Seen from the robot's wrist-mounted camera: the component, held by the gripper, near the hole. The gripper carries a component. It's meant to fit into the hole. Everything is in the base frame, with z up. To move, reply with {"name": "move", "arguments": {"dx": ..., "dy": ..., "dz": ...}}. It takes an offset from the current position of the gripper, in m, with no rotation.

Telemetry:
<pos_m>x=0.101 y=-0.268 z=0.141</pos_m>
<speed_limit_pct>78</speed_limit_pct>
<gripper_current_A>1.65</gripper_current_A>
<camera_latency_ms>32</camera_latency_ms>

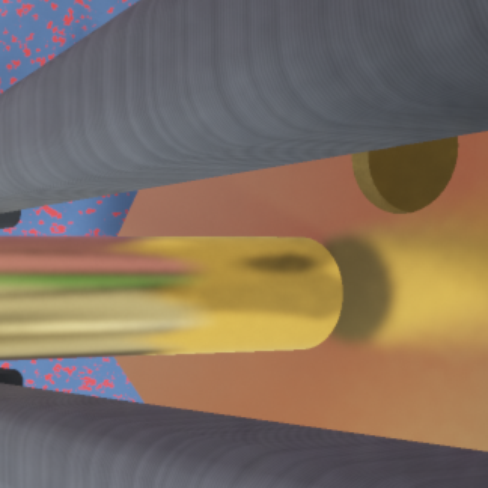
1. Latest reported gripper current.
1.65 A
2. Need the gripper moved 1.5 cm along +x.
{"name": "move", "arguments": {"dx": 0.015, "dy": 0.000, "dz": 0.000}}
